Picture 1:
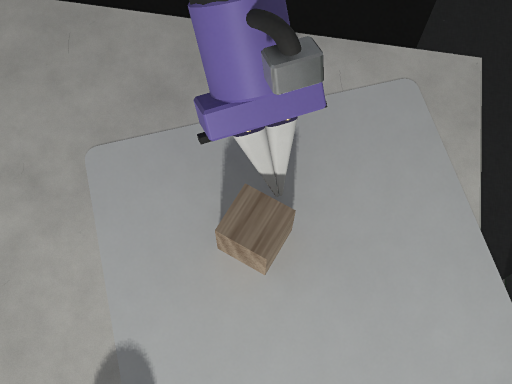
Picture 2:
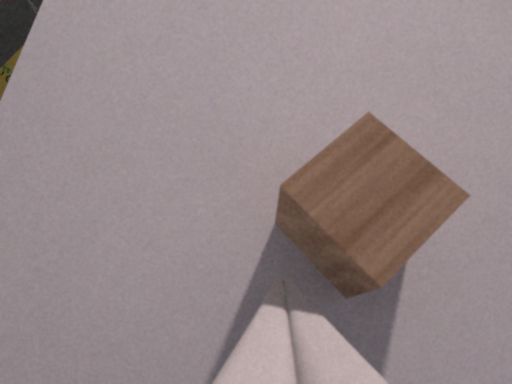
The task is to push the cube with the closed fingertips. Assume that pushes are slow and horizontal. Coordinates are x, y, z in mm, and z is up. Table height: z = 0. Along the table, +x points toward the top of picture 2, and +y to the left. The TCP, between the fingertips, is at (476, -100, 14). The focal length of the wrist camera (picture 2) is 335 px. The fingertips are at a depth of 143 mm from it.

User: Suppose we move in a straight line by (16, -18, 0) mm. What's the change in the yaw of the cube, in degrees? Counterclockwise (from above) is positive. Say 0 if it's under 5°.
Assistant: 0
